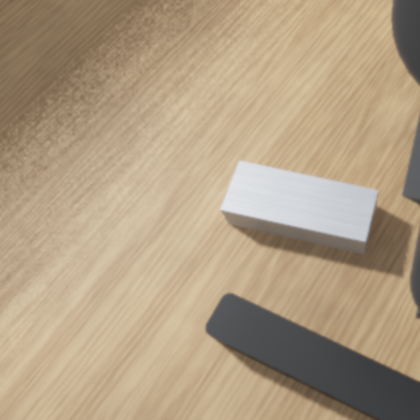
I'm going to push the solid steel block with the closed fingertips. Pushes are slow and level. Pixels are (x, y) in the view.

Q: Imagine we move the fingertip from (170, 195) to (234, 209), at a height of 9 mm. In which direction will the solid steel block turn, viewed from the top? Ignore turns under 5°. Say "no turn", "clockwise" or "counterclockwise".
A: no turn
